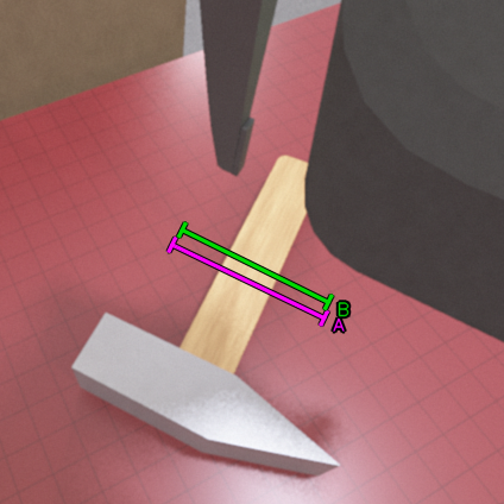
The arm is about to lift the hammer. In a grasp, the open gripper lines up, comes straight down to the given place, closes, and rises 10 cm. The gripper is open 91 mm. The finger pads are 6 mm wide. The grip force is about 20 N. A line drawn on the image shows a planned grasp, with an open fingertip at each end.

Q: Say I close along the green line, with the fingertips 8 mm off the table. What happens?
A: It swings in the fingers, since they grip too far from its center of mass.
